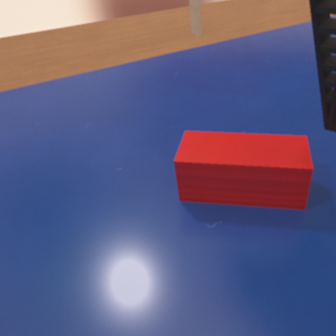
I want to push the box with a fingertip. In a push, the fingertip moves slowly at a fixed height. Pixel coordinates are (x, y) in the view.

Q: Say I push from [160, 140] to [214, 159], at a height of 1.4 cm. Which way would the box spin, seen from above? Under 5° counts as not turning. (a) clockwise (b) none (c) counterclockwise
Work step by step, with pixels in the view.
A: In the view, it goes mostly right.
The center of mass is at [242, 168].
The push's line passes through the center of mass.
Pushing right, through the center of mass, slides it with almost no turn.
Answer: b
